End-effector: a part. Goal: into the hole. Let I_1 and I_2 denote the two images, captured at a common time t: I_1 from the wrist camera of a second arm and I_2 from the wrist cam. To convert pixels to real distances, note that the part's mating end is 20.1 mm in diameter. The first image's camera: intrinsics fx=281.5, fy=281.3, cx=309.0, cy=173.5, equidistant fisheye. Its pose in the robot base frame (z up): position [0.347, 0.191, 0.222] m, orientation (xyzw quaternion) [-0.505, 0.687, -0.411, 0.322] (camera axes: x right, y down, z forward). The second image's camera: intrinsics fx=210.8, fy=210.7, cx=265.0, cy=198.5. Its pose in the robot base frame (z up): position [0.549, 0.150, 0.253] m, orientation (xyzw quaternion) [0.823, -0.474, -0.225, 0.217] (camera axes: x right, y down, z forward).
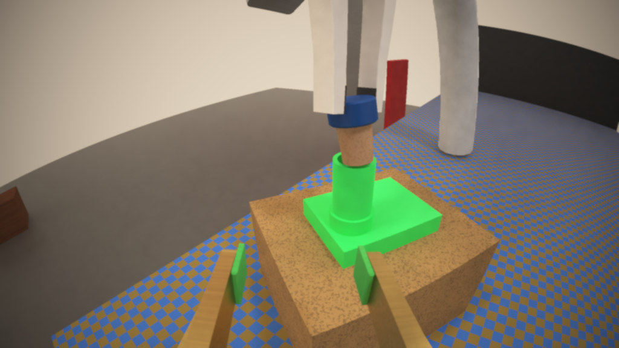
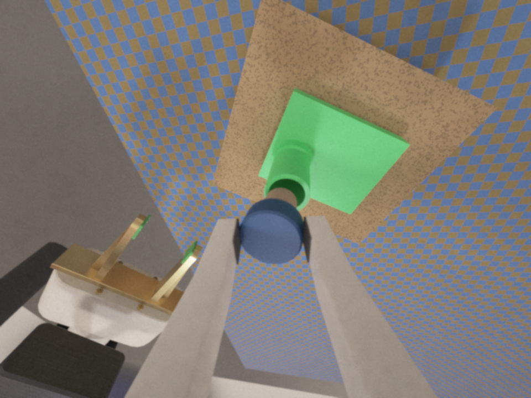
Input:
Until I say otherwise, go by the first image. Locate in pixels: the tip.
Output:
[358, 160]

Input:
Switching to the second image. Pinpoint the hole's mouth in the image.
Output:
[286, 194]

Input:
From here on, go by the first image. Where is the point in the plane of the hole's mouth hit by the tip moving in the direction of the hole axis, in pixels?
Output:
[357, 162]

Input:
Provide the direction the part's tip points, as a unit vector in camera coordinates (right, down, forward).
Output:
[0.16, 0.91, 0.37]

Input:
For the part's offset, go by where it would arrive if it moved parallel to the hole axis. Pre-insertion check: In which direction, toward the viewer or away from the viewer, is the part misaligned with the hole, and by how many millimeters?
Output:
Toward the viewer, 5.1 mm

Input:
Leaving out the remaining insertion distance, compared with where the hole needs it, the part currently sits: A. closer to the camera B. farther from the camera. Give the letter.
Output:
A

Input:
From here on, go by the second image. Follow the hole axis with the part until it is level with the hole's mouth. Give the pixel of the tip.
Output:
[281, 200]

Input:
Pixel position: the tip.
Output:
[281, 202]

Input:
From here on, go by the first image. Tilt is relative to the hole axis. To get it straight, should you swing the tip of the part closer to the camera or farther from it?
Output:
farther

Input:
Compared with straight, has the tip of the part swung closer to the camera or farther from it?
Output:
closer

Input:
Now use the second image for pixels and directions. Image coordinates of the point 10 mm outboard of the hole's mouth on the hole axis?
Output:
[285, 205]

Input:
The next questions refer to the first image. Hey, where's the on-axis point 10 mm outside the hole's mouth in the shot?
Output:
[355, 143]

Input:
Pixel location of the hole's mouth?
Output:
[354, 159]

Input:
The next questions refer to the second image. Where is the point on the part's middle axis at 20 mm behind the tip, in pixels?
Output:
[275, 220]

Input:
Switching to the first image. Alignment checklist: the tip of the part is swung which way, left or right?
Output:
right

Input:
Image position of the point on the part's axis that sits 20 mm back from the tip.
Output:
[354, 127]

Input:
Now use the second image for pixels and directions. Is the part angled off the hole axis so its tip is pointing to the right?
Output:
yes

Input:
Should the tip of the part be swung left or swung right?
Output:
It should be swung left.
